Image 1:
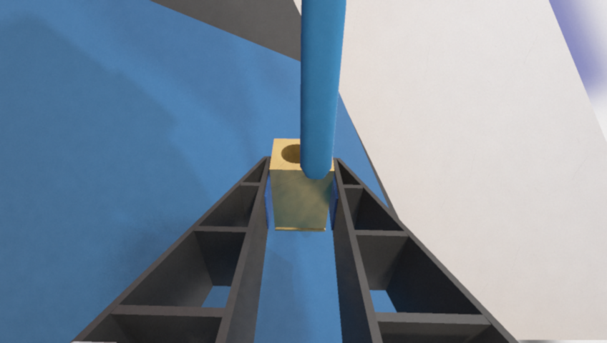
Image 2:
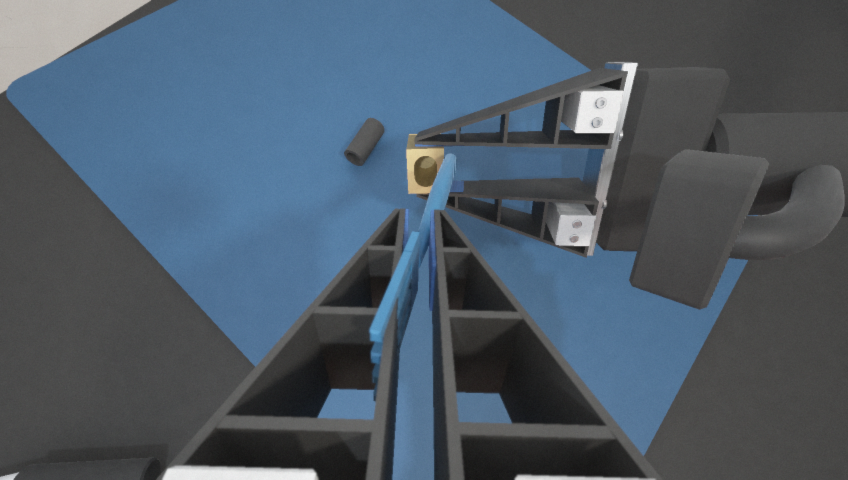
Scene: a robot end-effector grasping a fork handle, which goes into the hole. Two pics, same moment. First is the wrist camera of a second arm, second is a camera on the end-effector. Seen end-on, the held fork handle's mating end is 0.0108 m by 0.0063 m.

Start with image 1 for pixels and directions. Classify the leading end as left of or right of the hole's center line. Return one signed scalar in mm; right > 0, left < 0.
5

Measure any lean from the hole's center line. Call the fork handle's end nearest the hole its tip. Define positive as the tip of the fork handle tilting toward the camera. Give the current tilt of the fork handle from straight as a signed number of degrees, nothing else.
10

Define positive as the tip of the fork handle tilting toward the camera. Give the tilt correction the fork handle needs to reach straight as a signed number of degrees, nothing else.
-10

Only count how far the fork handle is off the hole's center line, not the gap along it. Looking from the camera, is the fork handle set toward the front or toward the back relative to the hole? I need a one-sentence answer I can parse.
It is set toward the front.

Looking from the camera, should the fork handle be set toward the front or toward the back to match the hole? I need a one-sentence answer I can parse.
It should be set toward the back.

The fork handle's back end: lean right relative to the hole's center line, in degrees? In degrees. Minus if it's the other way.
-1

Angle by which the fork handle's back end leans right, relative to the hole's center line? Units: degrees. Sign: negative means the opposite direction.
-1
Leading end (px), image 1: (315, 176)
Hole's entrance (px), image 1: (302, 153)
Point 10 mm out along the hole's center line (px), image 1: (302, 131)
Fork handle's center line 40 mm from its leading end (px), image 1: (321, 48)
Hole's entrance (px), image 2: (425, 171)
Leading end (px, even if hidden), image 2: (450, 162)
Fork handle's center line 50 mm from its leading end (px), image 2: (438, 198)
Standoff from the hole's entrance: 0 mm
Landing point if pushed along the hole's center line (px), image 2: (450, 161)
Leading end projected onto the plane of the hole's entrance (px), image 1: (315, 177)
